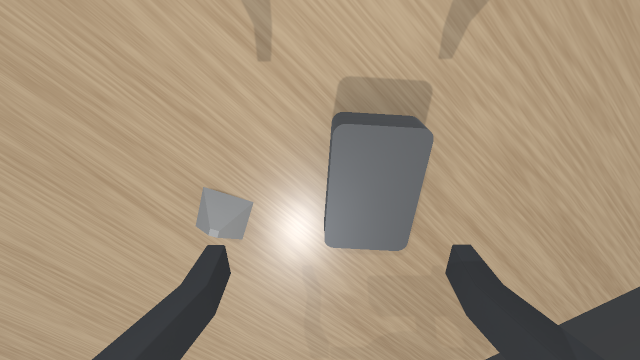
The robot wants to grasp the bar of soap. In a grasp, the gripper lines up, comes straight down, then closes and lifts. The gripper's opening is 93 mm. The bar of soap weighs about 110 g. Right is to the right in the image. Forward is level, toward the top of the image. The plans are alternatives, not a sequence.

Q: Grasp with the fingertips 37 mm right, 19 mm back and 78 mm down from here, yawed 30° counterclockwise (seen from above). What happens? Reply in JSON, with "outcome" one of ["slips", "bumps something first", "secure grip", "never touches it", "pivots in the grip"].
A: {"outcome": "bumps something first"}

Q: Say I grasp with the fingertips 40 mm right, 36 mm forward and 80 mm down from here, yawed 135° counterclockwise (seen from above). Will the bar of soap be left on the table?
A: Yes.

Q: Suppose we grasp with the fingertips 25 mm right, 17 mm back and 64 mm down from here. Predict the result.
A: The fingers miss it, and close on air.

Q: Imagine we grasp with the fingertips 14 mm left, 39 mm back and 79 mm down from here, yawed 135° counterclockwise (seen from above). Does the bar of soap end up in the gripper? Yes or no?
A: No

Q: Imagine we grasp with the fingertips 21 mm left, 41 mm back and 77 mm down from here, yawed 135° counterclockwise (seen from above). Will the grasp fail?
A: Yes.

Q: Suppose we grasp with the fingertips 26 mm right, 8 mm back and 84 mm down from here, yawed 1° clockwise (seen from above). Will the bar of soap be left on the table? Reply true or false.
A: false

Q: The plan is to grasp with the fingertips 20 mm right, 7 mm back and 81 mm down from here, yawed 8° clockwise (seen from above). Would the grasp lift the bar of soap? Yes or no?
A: Yes

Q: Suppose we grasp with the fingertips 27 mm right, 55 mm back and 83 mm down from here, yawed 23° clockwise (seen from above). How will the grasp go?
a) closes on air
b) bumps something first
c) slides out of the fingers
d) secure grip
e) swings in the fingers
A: c

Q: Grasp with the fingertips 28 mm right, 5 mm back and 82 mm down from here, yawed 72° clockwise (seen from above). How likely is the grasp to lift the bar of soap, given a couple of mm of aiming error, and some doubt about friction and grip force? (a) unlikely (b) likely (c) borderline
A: a

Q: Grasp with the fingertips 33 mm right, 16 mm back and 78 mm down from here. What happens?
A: It's held firmly, and lifts cleanly.

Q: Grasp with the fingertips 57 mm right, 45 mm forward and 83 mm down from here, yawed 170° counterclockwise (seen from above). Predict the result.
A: The fingers miss it, and close on air.

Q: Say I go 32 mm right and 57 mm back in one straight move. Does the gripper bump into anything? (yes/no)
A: no
